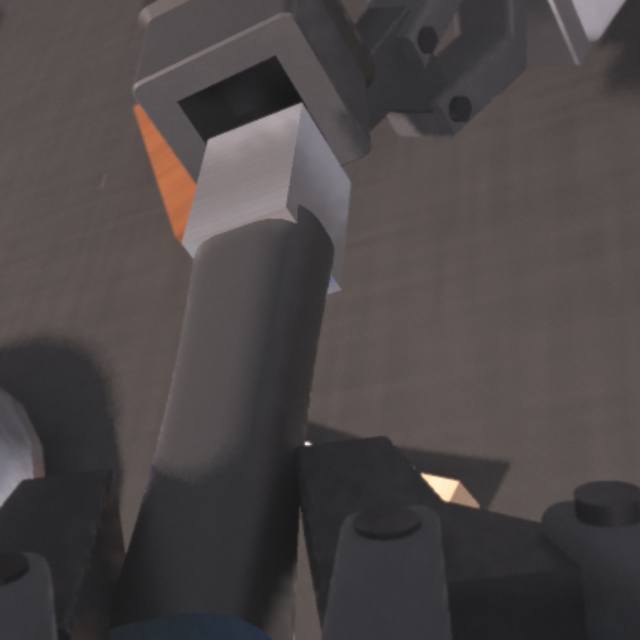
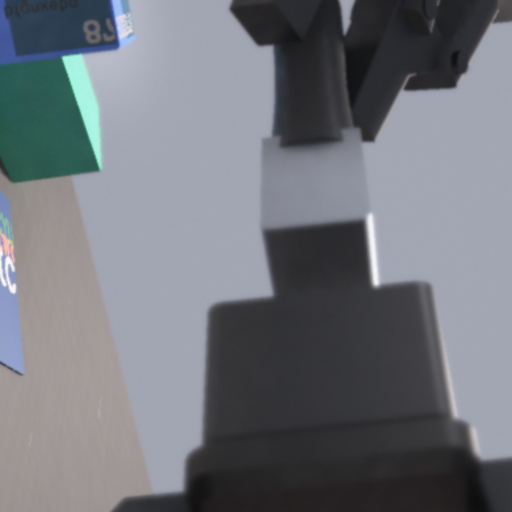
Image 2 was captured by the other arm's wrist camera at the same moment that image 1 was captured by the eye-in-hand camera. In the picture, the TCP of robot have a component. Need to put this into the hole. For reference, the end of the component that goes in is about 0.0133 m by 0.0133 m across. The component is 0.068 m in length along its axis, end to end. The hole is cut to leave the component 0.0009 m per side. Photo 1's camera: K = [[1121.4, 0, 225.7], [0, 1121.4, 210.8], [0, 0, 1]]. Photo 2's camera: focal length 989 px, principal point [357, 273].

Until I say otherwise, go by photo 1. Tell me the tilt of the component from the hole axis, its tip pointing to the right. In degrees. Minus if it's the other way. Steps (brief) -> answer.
Tip at [280, 158]
50 mm back along its center line: [225, 481]
If it were straight, that would be at [272, 468]
The difference has a component of 46.9 px to the left
At about 10.87 px/mm, that's 46.9 / 10.87 = 4.3 mm
Its back end leans asin(4.3 / 50) = 5° that way, so its tip points to the right
Answer: 5
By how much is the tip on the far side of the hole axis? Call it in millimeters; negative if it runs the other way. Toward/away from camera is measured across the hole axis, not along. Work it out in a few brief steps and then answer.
Photo 1: tip at [280, 158], hole at [252, 121]
Photo 2: tip at [321, 265], hole at [329, 362]
Let g be the gap along the axis, d the offset away from photo 1's camera, and s the offset to the right in photo 1
s ≈ 3.8 mm
In photo 1 it looks 4.4 mm out along the axis: 0.54 g + 0.84 d - 0.02 s = 4.4
In photo 2 it looks 12.0 mm out along the axis: 0.77 g - 0.36 d + 0.54 s = 12.0
Solving: g = 11.8 mm, d = -2.3 mm
Answer: -2.3
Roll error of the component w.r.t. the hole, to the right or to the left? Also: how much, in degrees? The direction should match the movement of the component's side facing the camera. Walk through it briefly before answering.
Across its tip, its midline runs from [237, 174] to [324, 141]
Matched to the hole, that would run from [237, 174] to [325, 141]
So it's rolled about 0°
Answer: 0 degrees
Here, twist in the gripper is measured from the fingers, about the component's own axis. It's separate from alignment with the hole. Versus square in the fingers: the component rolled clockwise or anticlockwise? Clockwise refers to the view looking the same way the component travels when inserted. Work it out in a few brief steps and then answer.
Across its tip, its midline runs from [237, 174] to [324, 141]
Square in the fingers, that would run from [231, 157] to [330, 158]
So it's rolled about 24° anticlockwise
Answer: Anticlockwise
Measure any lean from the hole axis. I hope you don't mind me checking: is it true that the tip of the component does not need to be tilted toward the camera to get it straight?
Yes
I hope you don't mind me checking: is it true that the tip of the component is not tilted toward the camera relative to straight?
No
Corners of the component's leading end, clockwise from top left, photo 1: [212, 137], [301, 102], [347, 178], [260, 208]
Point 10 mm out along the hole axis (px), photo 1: [250, 163]
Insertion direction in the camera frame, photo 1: [0.05, -0.60, 0.79]
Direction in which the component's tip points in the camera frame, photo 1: [0.14, -0.64, 0.76]
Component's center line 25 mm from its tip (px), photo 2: [315, 156]
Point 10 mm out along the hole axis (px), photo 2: [325, 300]
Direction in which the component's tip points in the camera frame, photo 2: [0.06, 0.63, -0.77]
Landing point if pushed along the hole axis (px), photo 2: [326, 337]
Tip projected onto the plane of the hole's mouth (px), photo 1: [281, 108]
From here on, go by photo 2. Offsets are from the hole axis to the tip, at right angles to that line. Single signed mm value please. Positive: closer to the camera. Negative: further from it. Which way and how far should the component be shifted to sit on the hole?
-4.5
